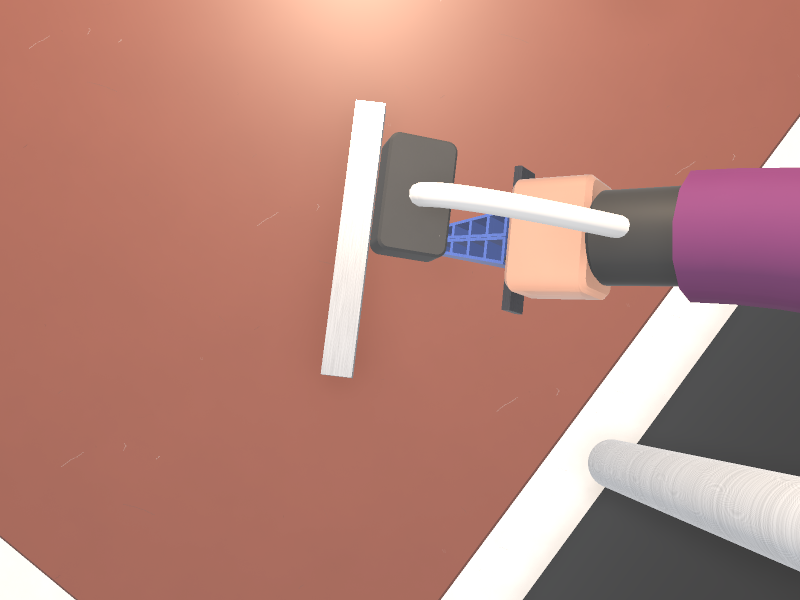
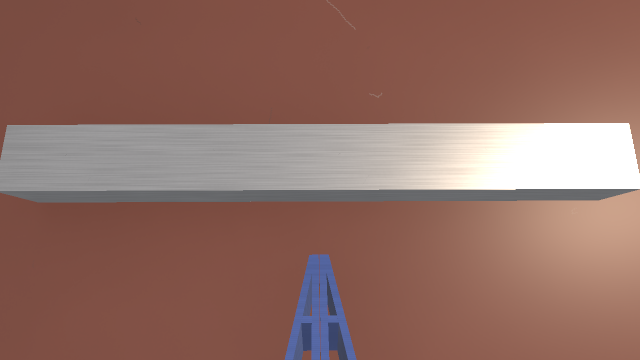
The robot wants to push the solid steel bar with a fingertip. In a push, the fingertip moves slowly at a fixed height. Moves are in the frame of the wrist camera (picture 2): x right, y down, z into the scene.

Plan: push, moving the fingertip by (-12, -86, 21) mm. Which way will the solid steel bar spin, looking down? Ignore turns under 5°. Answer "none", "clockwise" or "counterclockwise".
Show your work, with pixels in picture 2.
The push goes from (319, 267) to (288, 26).
In picture 2, it goes mostly up.
The center of mass is at (318, 164).
The push's line passes left of the center of mass.
Pushing up, left of the center of mass, turns it clockwise.
Answer: clockwise

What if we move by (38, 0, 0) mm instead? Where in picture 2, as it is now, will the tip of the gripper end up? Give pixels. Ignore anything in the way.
(436, 267)

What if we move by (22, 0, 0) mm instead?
(386, 267)
